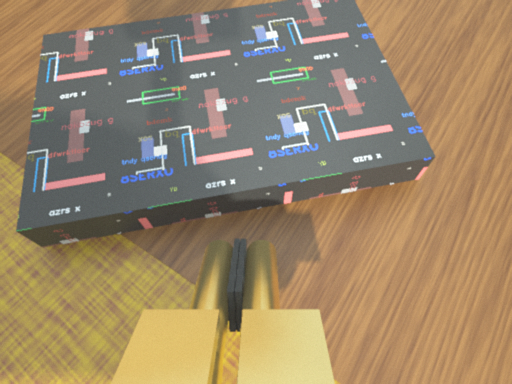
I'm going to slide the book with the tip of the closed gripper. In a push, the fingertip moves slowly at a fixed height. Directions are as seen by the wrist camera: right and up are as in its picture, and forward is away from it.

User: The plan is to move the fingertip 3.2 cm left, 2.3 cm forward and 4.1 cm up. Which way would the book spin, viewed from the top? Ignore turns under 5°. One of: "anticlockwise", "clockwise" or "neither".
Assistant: clockwise

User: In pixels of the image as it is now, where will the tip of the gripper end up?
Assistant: [178, 164]
